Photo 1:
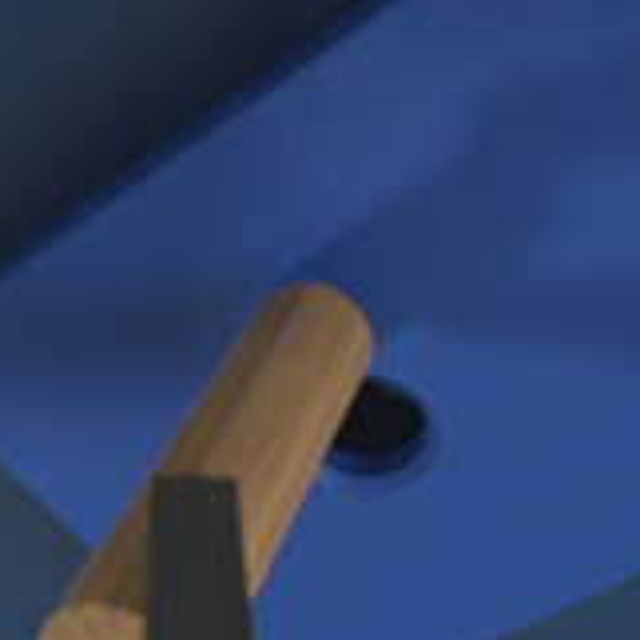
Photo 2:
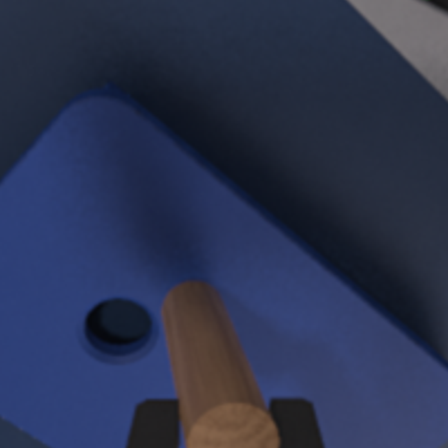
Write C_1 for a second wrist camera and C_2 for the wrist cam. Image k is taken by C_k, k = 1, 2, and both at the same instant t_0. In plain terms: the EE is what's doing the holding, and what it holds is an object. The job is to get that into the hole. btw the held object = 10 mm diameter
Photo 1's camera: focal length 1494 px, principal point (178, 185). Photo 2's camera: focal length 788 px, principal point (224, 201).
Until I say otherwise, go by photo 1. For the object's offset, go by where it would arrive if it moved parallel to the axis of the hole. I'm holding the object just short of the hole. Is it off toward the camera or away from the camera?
It's off toward the camera.
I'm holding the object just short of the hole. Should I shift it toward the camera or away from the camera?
I should shift it away from the camera.
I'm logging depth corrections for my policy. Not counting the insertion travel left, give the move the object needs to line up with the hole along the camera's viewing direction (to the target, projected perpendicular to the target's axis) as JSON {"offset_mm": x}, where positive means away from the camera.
{"offset_mm": 12.7}
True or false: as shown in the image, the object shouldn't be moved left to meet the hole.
True
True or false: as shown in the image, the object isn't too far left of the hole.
False
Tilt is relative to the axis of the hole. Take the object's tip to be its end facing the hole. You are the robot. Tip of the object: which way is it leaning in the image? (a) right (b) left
a
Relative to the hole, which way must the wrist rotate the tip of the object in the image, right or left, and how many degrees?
Left, 12 degrees
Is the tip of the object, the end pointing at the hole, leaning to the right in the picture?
Yes
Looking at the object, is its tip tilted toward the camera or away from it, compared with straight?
away
